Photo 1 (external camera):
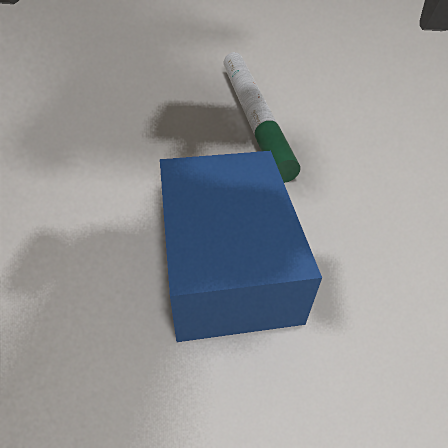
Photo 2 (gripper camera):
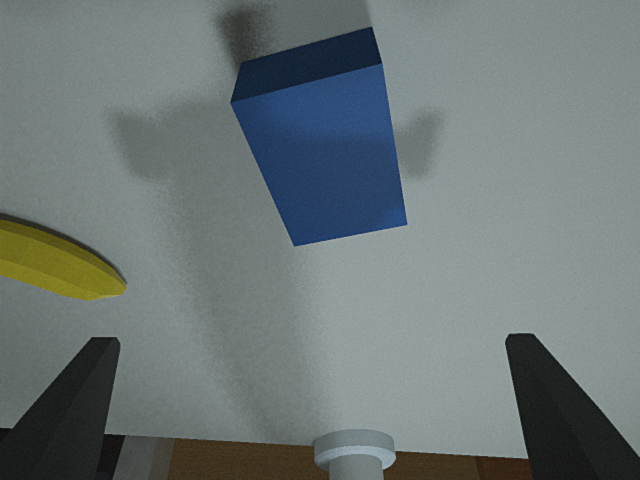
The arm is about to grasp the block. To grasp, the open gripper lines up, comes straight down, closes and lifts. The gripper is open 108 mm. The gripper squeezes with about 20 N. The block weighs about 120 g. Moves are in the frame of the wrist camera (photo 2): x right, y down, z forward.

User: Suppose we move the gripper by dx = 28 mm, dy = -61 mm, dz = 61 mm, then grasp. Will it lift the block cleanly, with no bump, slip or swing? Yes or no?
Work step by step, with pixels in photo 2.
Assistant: Open fingertips: (253, 161) and (508, 160)
Their height above the table: 21 mm
Way in: clear.
The fingers overlap it by 12 mm from their tips.
Width at the pads: 55 mm
Once gripped, the pads press on it about 10° from head-on.
Weight: about 120 g
Center of mass: (329, 148), 3 mm horizontally from the middle of where it's gripped
The pads can hold that.
Answer: Yes

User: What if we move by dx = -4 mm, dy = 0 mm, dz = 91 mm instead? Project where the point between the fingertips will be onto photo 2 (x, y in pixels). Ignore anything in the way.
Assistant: (309, 295)

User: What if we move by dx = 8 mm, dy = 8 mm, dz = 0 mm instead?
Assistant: (344, 366)

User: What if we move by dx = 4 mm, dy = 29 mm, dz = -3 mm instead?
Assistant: (330, 447)

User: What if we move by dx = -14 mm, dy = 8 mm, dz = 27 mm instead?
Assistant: (275, 344)
